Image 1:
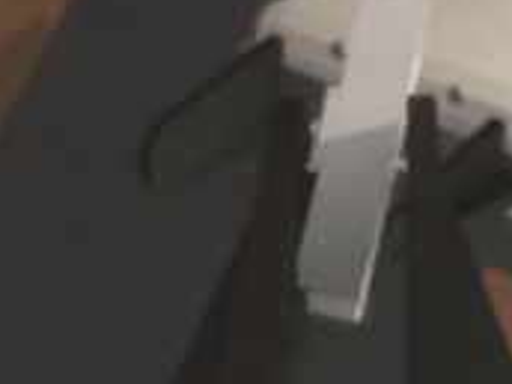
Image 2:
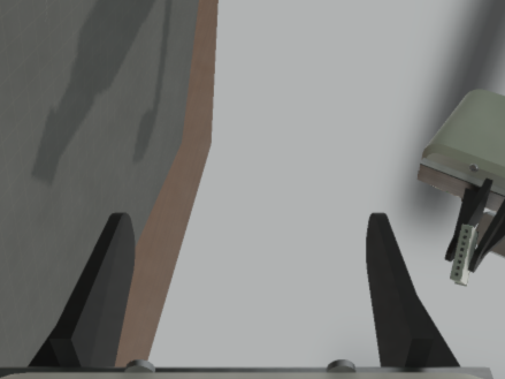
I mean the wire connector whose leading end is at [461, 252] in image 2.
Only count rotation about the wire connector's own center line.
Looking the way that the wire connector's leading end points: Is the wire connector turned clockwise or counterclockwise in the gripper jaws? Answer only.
clockwise
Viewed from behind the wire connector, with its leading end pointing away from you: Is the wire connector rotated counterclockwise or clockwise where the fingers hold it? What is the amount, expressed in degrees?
clockwise, 13°
